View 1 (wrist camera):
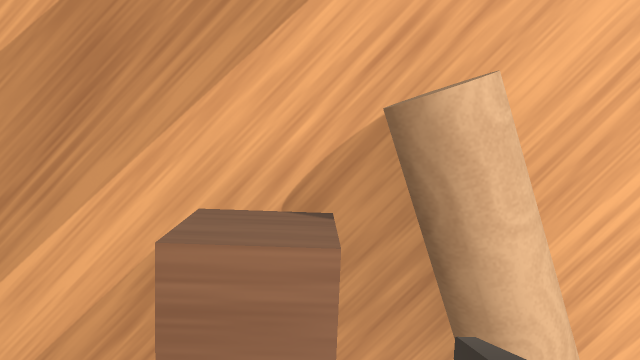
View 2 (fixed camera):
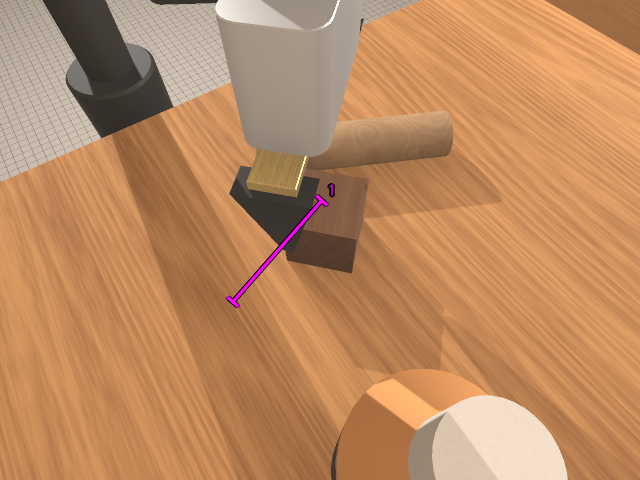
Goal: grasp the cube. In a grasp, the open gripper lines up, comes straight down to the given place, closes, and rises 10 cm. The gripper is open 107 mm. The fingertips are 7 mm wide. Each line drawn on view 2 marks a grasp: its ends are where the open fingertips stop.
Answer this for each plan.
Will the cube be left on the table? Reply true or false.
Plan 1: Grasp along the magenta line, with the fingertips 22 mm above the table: true
